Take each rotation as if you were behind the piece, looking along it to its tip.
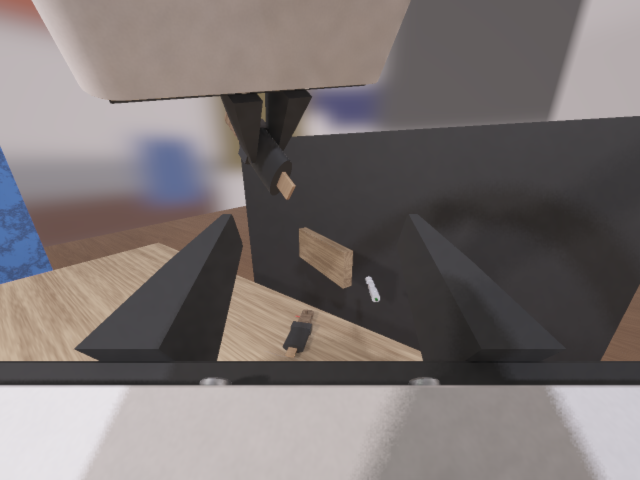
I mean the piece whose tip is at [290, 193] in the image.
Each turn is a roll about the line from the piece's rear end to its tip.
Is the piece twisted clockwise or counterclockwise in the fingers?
counterclockwise
